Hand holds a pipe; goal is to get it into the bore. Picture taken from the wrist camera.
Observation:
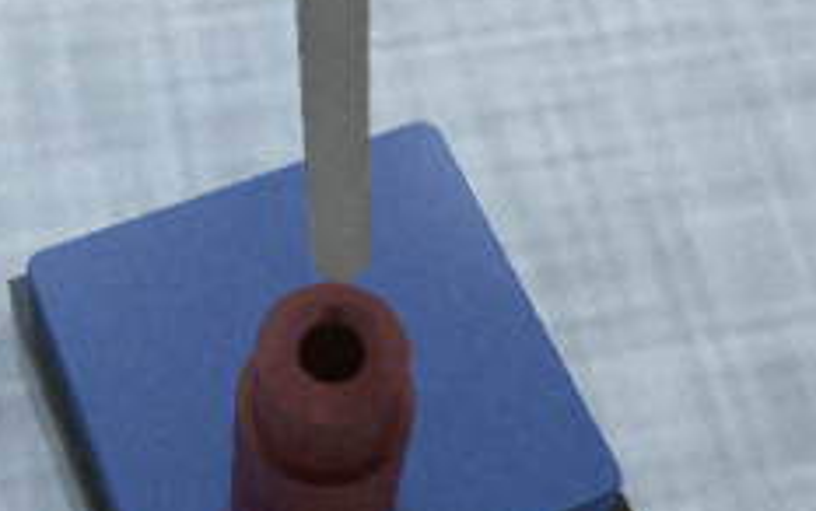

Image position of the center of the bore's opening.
(331, 351)
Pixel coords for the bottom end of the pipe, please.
(339, 254)
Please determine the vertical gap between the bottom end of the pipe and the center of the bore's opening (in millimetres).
6 mm
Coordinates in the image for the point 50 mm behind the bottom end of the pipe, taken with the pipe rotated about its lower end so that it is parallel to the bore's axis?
(369, 15)
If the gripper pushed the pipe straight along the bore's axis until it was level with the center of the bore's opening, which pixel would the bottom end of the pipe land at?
(335, 280)
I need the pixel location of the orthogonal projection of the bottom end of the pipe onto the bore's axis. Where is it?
(335, 327)
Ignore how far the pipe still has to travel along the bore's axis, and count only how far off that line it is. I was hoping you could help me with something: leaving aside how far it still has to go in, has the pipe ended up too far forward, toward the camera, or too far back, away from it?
back
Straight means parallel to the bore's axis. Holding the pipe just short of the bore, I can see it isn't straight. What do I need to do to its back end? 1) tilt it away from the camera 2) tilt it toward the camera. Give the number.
1
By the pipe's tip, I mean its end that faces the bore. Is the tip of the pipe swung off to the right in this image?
Yes.
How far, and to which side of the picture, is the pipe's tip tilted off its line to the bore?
3° to the right
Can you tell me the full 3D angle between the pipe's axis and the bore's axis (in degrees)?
7°
